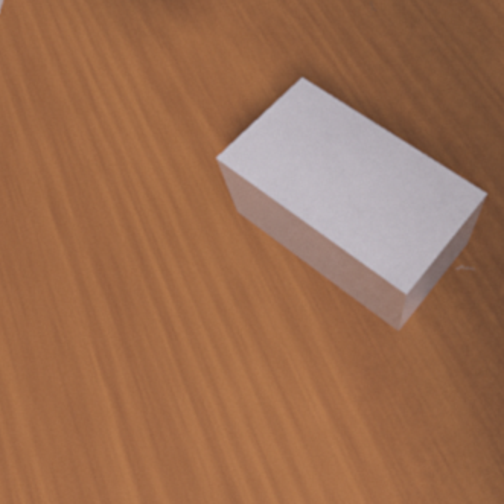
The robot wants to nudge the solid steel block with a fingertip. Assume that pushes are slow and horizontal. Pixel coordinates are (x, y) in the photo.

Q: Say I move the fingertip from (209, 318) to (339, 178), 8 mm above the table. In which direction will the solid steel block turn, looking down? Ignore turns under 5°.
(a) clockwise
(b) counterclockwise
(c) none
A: a
